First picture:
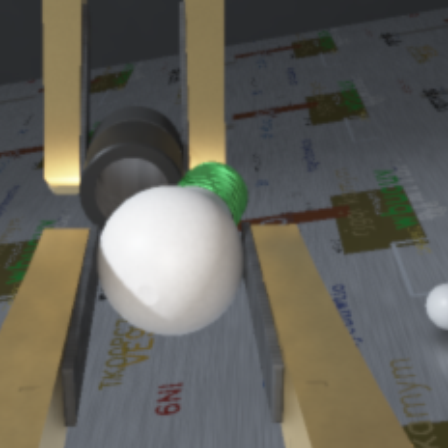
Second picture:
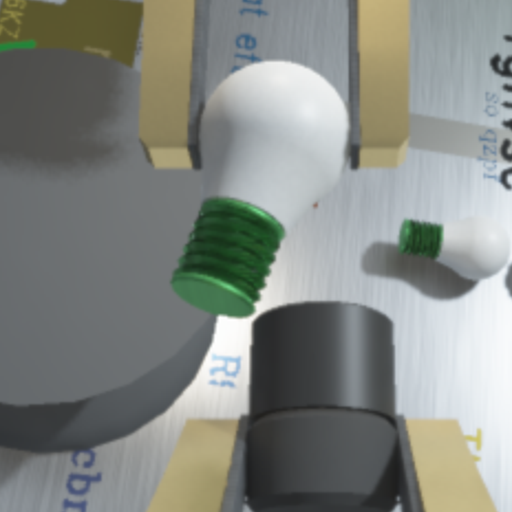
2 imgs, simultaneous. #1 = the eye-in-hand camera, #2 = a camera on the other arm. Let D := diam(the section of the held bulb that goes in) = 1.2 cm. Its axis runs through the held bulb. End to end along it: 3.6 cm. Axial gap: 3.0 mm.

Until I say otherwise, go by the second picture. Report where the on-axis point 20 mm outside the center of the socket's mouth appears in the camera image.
(322, 185)
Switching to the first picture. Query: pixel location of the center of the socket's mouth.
(132, 193)
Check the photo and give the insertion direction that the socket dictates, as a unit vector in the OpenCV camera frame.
[-0.01, -0.30, 0.95]
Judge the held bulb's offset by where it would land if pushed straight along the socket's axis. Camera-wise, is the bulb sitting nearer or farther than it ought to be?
nearer
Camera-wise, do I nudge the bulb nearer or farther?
farther
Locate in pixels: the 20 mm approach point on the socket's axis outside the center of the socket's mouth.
(127, 242)
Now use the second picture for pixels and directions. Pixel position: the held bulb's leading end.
(211, 300)
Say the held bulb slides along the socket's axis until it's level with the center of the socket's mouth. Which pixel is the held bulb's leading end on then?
(210, 321)
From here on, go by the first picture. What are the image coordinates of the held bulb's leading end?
(215, 192)
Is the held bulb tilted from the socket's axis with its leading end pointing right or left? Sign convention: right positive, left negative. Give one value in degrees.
18
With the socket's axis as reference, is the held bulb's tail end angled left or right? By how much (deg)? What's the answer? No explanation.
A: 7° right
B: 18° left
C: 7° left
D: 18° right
B
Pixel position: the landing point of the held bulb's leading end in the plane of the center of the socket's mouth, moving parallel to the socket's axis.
(214, 186)
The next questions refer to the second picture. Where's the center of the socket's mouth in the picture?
(322, 324)
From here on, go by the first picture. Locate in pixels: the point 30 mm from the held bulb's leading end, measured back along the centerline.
(160, 275)
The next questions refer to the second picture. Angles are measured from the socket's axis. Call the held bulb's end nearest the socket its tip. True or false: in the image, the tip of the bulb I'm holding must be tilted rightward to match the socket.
True
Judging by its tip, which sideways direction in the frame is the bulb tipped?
Left
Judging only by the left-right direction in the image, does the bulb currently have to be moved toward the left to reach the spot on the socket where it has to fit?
No
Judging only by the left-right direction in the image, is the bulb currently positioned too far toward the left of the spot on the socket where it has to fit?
Yes
